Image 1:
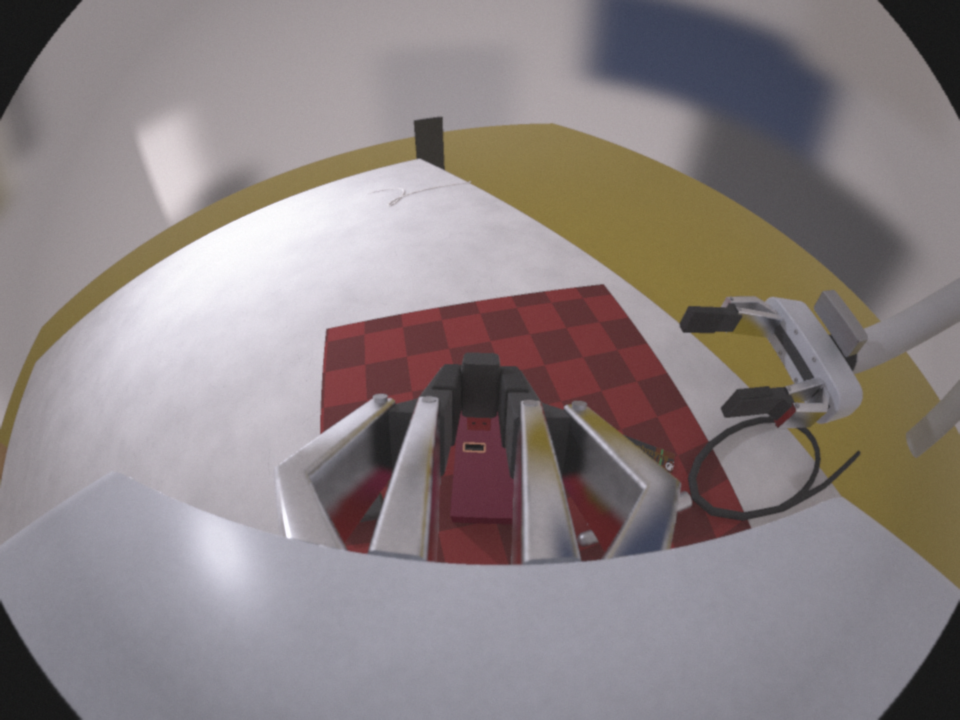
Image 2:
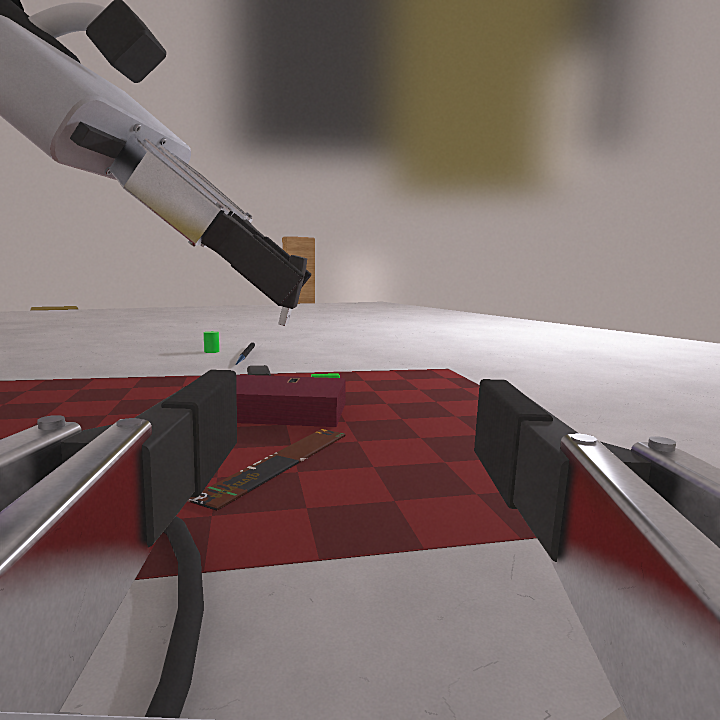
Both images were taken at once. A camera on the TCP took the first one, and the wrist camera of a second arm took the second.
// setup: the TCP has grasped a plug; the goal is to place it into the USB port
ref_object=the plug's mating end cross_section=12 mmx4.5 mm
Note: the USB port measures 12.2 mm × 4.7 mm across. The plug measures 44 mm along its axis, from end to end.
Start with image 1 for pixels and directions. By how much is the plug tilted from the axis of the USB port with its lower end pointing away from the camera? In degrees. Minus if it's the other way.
-14.1
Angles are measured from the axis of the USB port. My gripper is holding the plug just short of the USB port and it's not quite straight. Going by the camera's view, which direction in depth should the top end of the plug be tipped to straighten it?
Toward the camera
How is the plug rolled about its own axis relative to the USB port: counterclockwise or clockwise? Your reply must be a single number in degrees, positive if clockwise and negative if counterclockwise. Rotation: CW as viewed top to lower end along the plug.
-0.6
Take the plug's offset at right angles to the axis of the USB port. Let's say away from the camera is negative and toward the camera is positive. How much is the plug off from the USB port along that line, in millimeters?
+5.9 mm
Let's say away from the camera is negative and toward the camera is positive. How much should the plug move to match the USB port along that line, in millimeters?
-5.9 mm
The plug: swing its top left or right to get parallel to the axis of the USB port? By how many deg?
Left, 1.0 degrees
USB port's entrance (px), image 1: (474, 447)
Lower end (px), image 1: (478, 427)
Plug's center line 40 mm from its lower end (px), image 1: (481, 365)
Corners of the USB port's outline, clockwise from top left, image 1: (464, 443), (484, 444), (484, 451), (464, 450)
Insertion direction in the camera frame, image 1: [-0.01, 0.64, 0.77]
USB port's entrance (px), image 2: (293, 380)
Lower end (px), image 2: (283, 324)
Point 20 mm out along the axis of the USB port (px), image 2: (293, 350)
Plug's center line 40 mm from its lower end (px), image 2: (297, 263)
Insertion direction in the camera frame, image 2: [-0.02, 0.98, 0.20]
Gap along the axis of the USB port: 37.6 mm
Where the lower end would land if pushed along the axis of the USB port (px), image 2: (284, 381)
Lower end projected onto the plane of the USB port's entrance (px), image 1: (478, 456)
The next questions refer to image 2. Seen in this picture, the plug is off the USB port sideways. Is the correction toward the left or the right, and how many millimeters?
Toward the right, 6.3 mm
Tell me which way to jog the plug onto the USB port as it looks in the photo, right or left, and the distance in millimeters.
Right, 6.3 millimeters
